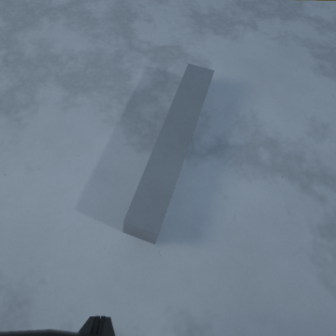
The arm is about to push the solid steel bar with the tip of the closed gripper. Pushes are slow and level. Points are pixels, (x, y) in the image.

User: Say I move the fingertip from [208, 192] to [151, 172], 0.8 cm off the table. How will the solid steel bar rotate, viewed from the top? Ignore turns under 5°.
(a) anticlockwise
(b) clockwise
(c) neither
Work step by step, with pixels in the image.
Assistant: In the image, it goes mostly left.
The center of mass is at [173, 142].
The push's line passes below the center of mass.
Pushing left, below the center of mass, turns it clockwise.
Answer: b
